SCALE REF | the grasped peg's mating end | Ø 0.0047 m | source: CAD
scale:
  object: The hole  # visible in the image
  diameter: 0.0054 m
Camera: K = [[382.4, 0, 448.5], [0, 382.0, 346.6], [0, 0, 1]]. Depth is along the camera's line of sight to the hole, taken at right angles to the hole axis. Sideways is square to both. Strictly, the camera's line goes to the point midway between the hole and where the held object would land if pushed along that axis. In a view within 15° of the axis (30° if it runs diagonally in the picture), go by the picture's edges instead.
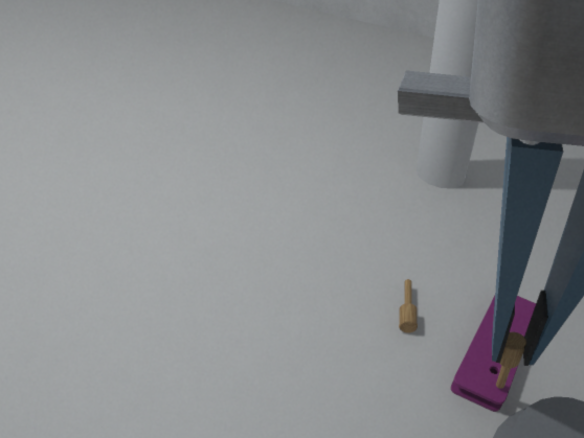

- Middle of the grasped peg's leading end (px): (500, 384)
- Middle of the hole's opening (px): (494, 369)
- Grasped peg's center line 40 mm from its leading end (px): (514, 341)
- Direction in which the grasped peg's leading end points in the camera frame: [-0.06, 0.59, 0.81]
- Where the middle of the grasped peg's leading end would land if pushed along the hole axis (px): (498, 387)
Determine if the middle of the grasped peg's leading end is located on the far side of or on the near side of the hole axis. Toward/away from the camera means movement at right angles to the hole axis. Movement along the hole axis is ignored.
Near side
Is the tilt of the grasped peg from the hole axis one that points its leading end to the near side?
No
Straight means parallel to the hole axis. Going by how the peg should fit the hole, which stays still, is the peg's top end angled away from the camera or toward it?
The top end is angled 6 degrees toward the camera.
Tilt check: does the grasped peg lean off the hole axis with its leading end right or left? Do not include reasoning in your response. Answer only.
Right
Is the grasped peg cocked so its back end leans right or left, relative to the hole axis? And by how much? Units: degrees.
Left, 6°
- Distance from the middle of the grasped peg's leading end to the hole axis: 11.6 mm
